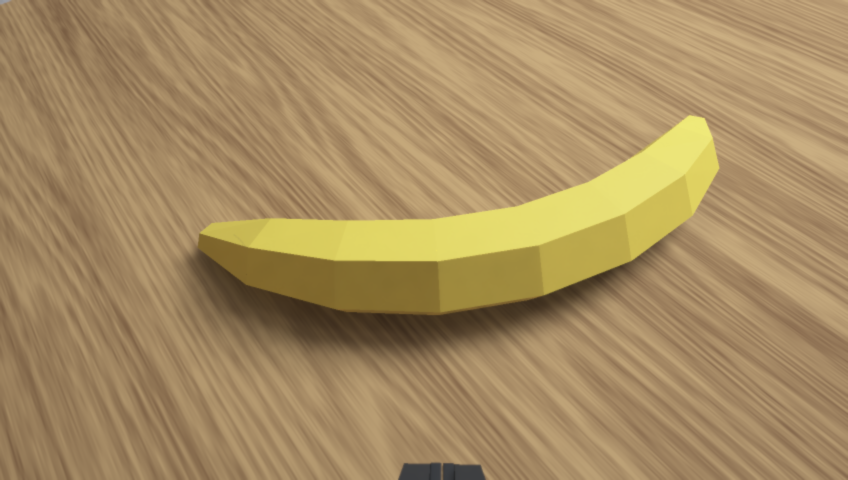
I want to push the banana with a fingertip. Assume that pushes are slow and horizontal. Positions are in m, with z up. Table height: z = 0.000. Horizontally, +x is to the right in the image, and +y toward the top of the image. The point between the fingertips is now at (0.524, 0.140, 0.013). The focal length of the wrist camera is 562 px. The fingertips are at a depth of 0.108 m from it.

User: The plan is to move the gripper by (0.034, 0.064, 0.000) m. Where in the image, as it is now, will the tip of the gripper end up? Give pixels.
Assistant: (565, 226)

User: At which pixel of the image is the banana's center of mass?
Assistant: (508, 231)

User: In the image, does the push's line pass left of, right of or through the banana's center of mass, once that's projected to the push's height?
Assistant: Right of it

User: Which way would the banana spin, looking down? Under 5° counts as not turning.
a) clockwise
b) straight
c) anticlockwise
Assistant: c

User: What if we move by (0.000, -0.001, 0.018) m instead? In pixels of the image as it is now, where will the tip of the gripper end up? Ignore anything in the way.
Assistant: (442, 446)

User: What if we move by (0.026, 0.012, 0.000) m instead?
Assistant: (565, 416)
